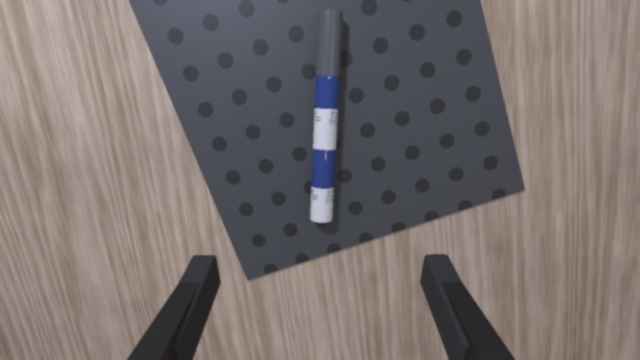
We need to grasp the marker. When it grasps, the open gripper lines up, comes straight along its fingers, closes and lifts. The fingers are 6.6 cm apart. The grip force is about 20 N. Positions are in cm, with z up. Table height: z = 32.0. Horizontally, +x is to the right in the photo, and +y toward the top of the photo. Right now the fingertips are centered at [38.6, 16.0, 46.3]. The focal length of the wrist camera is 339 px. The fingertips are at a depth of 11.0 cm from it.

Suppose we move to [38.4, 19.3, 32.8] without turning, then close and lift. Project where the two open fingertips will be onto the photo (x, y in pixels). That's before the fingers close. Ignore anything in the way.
[269, 136] and [364, 136]

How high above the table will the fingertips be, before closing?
0.8 cm

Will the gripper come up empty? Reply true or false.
false
